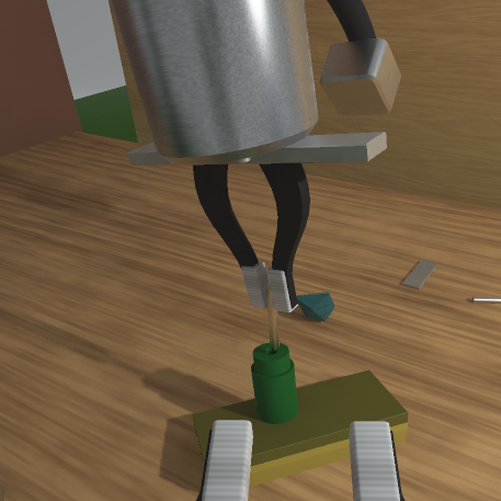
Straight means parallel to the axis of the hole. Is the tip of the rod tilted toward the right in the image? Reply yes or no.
no

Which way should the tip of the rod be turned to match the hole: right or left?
Right

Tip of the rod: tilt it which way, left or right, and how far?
2° to the right

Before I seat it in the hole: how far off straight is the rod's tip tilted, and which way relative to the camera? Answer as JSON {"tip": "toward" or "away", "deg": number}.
{"tip": "away", "deg": 7}

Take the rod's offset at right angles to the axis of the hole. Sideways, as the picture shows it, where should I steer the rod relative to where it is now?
Further left

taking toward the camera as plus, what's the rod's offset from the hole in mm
+3 mm

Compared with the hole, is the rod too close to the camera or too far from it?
Too close

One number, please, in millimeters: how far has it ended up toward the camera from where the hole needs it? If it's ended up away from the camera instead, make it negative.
+3 mm
